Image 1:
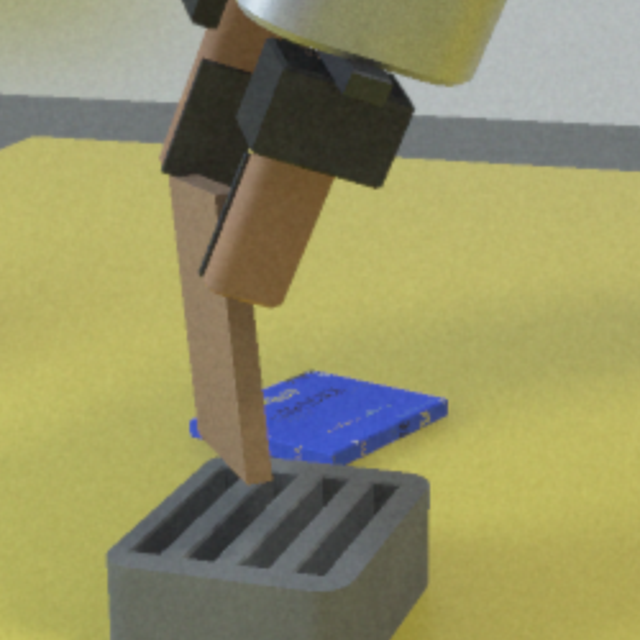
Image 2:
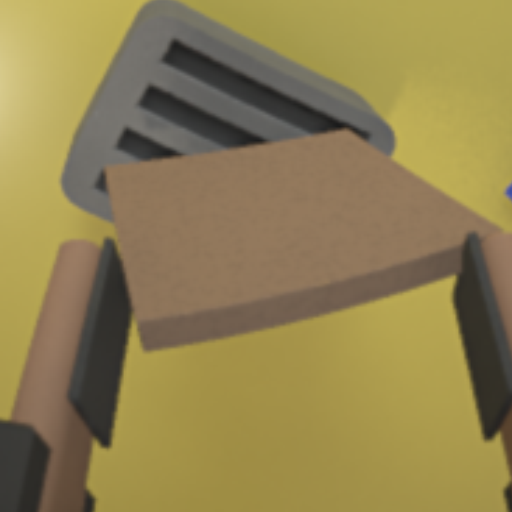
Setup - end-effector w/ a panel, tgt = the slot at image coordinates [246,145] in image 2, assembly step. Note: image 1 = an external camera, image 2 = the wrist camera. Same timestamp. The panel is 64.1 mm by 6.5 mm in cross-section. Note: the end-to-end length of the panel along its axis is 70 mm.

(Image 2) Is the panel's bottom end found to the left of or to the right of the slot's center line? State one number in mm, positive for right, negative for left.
-5.2

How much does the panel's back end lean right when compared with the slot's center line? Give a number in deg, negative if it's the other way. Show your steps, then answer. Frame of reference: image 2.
Leading end at (231, 160)
50 mm back along its center line: (297, 245)
If it were straight, that would be at (262, 264)
The difference has a component of 38.6 px right
At about 5.36 px/mm, that's 38.6 / 5.36 = 7.2 mm
Its back end leans asin(7.2 / 50) = 8° that way, so its leading end points left
Final answer: 8

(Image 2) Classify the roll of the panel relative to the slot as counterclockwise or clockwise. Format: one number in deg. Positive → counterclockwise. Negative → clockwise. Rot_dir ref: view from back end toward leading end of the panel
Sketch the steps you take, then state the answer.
Across its leading end, its midline runs from (106, 177) to (347, 140)
Matched to the slot, that would run from (117, 109) to (333, 200)
So it's rolled about 33° counterclockwise
Final answer: 33

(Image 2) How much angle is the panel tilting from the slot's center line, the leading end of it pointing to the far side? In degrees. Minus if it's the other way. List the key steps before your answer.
If it were straight, the panel would be seen about 25° from end-on
It's seen about 24° from end-on
Its back end leans 25 - 24 = 1° to the near side, so its leading end points to the far side
Final answer: 1

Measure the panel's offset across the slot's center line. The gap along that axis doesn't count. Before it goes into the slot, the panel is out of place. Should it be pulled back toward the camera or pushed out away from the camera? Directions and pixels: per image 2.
Pushed out

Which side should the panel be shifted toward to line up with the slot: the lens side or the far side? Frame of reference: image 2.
the far side
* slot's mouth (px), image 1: (244, 512)
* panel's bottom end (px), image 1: (233, 456)
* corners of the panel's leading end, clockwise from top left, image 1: (198, 434), (221, 430), (272, 481), (246, 485)
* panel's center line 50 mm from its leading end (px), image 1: (211, 262)
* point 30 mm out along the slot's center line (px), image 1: (242, 404)
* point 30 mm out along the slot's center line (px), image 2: (263, 191)
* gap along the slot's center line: 18.3 mm
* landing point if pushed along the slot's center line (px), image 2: (224, 135)
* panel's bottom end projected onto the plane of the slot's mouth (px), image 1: (235, 522)

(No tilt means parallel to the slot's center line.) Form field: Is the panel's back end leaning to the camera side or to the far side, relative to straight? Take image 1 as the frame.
The back end leans 7° to the far side.

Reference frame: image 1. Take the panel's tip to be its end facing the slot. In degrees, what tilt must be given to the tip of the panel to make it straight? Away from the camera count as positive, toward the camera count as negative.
+7°
